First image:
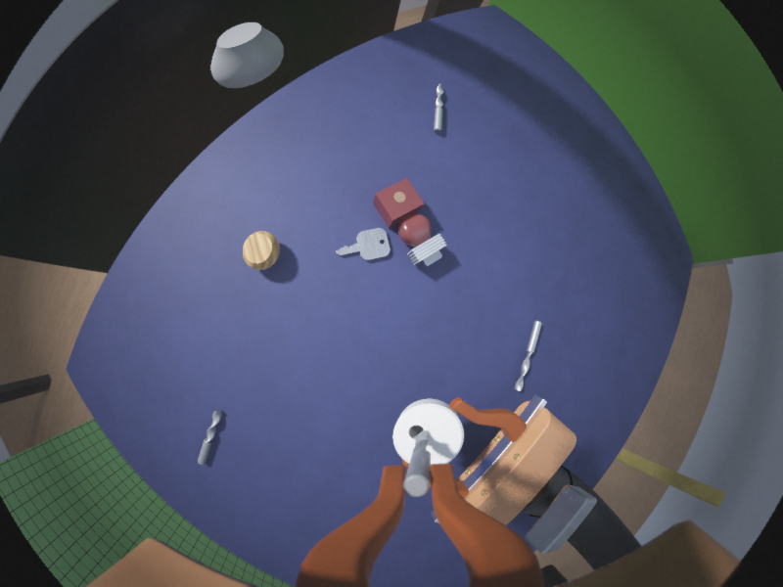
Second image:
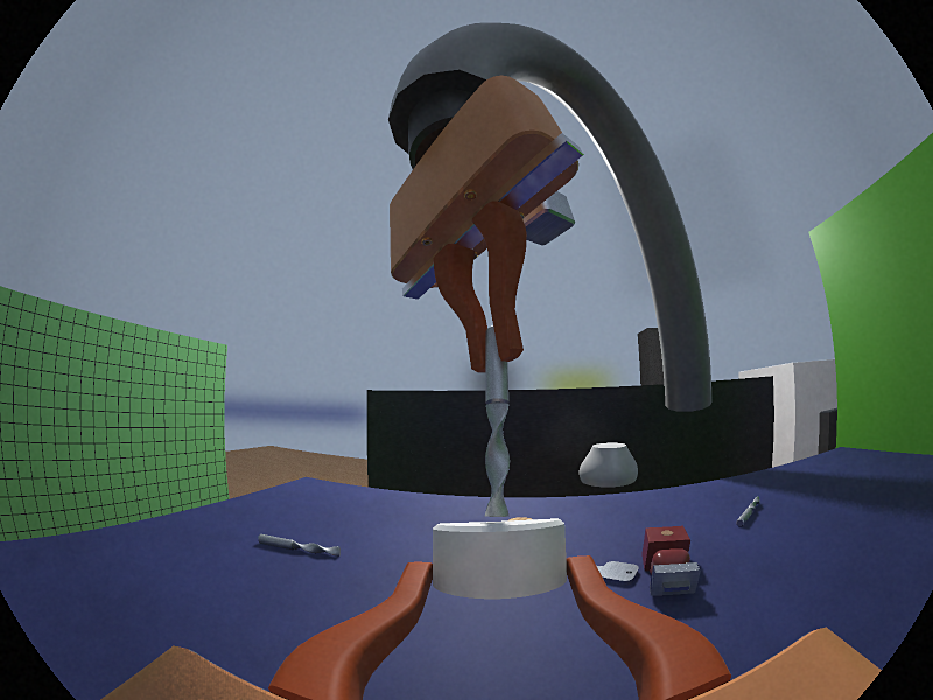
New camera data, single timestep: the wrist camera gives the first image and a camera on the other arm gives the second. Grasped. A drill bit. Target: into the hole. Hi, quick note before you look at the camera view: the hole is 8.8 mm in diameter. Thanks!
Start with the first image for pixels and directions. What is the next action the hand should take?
Tilt the drill bit's tail end 3° farther from the camera, pivoting on its leading end. Shift the drill bit 4.4 mm left and 1.5 mm closer to the camera. Then slide it straight in.

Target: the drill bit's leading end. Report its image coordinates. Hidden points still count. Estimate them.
[424, 436]

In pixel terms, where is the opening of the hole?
[416, 432]

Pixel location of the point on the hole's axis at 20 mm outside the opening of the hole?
[414, 443]

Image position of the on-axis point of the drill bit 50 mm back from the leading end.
[419, 467]

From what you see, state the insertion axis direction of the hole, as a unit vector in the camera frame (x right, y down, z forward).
[0.14, 0.22, 0.96]

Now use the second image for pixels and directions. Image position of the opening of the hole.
[493, 522]

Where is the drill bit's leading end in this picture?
[497, 516]

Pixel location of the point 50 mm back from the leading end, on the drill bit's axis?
[497, 373]

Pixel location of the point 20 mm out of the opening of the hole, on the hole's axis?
[492, 463]

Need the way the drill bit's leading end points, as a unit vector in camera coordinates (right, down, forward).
[-0.03, 0.86, -0.51]

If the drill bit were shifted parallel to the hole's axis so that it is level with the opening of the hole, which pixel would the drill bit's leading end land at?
[497, 522]

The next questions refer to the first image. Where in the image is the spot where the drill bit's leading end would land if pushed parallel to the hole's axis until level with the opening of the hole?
[424, 435]
